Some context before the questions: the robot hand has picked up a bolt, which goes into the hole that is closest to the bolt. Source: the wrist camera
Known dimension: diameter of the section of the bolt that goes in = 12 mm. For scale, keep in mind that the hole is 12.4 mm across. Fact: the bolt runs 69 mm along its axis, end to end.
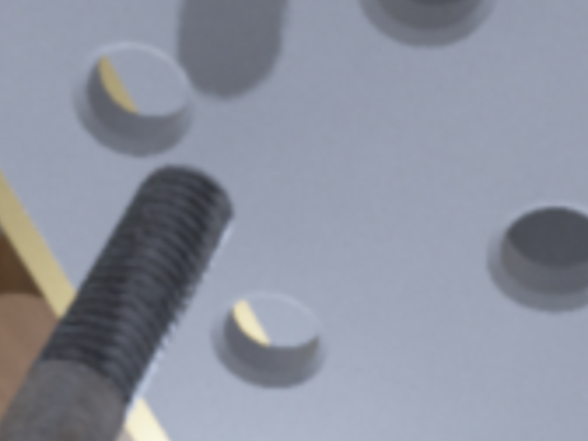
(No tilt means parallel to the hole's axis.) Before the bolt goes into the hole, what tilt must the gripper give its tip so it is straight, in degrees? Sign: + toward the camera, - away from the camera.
-8°

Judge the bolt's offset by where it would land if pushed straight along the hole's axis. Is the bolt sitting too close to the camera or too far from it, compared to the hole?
Too far

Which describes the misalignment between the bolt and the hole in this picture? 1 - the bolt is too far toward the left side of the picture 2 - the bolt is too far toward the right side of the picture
2

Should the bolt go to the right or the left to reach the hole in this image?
The left

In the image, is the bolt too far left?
No

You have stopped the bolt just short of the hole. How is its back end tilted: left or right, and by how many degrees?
Left, 3°
